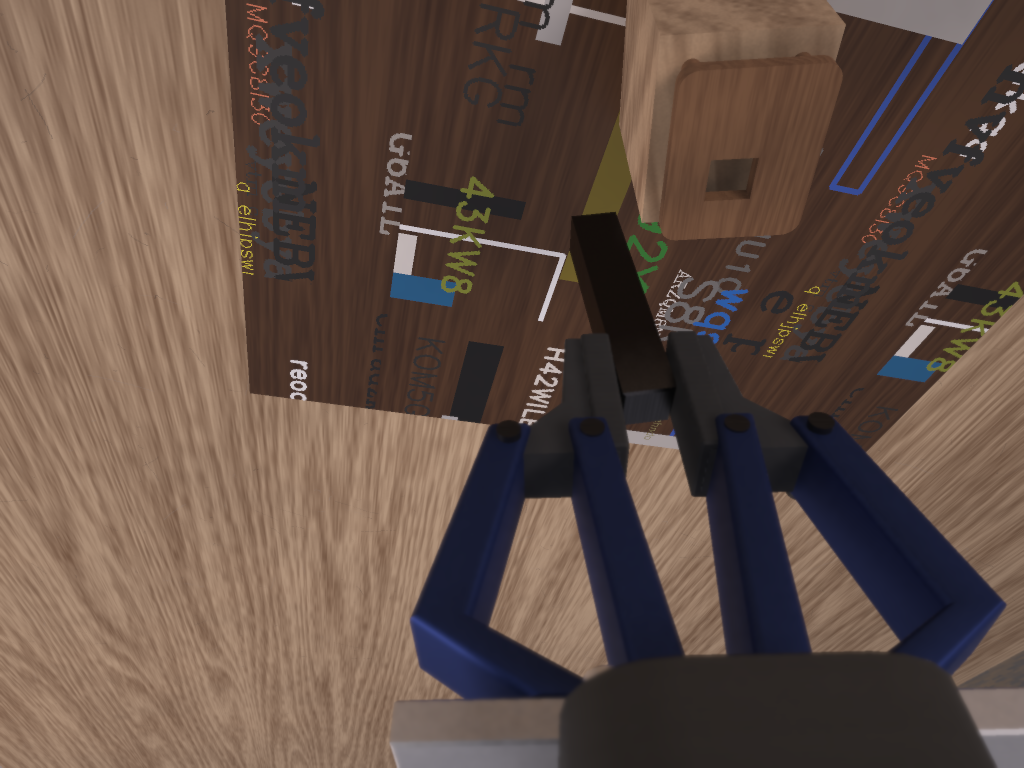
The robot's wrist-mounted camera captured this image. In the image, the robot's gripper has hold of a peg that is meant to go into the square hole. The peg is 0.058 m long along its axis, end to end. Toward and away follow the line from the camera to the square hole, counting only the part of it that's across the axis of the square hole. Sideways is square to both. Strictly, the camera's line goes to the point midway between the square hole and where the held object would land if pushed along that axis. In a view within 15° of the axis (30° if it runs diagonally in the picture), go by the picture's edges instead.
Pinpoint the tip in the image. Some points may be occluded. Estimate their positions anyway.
(591, 230)

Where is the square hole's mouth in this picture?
(730, 180)

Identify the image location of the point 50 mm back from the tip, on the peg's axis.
(638, 378)

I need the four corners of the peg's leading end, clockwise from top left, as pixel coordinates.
(573, 216), (612, 212), (609, 243), (571, 247)

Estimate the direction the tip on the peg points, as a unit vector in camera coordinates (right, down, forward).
[-0.13, -0.78, 0.61]

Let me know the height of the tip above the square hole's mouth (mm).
10.0 mm

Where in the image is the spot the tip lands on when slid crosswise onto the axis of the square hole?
(739, 202)

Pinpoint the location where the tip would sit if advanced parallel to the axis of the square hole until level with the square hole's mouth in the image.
(588, 208)

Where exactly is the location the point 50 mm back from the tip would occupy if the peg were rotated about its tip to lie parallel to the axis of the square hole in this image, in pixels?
(612, 370)

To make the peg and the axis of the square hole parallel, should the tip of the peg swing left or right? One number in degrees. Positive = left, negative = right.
-5.0

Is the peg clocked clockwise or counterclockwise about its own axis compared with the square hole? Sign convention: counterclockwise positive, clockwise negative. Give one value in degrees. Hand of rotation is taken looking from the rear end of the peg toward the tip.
-1.5

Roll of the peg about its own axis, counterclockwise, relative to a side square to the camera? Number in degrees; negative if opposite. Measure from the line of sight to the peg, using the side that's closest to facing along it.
-17.1

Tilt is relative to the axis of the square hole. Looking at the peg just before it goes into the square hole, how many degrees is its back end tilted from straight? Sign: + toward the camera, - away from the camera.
-5.6°

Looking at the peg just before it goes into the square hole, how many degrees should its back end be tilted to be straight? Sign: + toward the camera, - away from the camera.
+5.6°
